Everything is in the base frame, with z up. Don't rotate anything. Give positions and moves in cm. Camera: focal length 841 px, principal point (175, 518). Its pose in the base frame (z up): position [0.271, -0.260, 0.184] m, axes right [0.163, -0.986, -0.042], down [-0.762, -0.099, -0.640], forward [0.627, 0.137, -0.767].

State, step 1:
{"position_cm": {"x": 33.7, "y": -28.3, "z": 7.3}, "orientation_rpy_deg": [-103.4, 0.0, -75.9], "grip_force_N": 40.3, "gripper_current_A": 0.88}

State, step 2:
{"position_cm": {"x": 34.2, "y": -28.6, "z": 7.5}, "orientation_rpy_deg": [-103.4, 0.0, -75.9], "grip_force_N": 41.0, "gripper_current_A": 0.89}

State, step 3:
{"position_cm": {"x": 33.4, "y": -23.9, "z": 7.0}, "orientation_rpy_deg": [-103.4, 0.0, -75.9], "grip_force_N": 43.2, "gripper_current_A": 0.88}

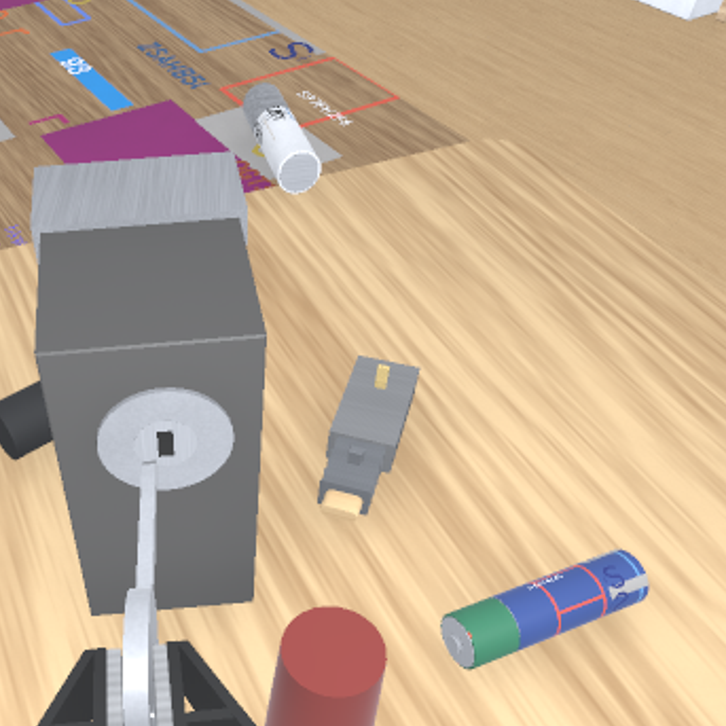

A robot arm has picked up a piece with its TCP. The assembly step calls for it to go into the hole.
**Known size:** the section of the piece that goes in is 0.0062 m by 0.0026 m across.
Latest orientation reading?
[-103.4, 0.0, -75.9]
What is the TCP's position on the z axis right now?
7.0 cm
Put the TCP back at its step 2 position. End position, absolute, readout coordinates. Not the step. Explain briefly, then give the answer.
Now at {"x": 33.4, "y": -23.9, "z": 7.0}
Move by {"x": 0.8, "y": -4.7, "z": 0.5}
x: 33.4 + 0.8 = 34.2
y: -23.9 - 4.7 = -28.6
z: 7.0 + 0.5 = 7.5
So: {"x": 34.2, "y": -28.6, "z": 7.5}
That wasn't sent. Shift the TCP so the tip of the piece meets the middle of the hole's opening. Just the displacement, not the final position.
{"x": 0.5, "y": -0.2, "z": 0.0}
